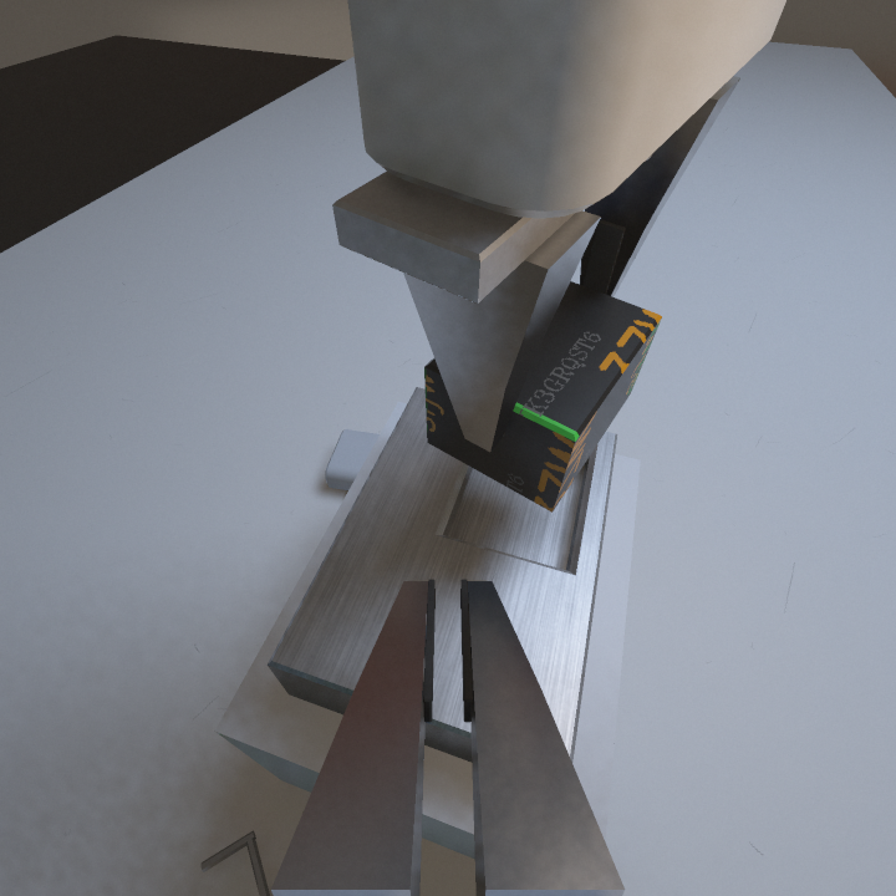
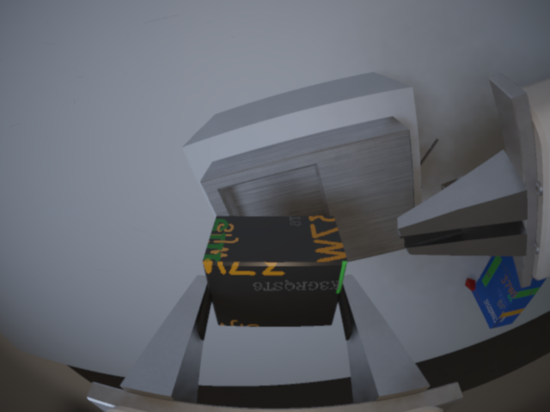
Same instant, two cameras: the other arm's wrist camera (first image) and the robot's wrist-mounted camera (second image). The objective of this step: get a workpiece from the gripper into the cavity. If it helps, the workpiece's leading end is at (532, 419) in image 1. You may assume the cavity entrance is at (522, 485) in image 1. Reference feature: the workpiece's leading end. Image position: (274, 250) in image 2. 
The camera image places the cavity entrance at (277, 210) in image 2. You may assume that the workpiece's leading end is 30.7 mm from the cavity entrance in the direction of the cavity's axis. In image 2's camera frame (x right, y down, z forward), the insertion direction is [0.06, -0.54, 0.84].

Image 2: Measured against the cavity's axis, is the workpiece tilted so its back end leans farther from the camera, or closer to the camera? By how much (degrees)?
closer, 1 degree
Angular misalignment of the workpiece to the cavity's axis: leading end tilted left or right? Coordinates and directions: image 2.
left
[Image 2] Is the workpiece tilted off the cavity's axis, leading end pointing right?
no
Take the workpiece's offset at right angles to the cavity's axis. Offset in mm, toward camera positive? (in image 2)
-1.2 mm
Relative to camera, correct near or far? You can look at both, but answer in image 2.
Near
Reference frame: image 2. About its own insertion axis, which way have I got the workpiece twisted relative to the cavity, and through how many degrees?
Clockwise, through 17 degrees.
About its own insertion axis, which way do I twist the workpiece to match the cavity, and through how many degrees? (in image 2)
Counterclockwise, through 17 degrees.
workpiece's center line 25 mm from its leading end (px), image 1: (546, 352)
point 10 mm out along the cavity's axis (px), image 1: (527, 466)
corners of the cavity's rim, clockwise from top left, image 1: (485, 419), (592, 445), (570, 568), (442, 531)
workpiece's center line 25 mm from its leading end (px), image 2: (274, 291)
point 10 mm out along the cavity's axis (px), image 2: (276, 221)
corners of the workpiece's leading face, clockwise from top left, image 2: (218, 216), (331, 216), (322, 276), (227, 276)
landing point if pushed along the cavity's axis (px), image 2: (278, 212)
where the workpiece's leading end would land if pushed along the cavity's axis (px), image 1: (518, 484)
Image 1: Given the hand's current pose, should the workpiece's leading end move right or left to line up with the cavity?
right
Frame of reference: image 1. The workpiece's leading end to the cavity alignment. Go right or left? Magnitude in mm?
right, 1.3 mm
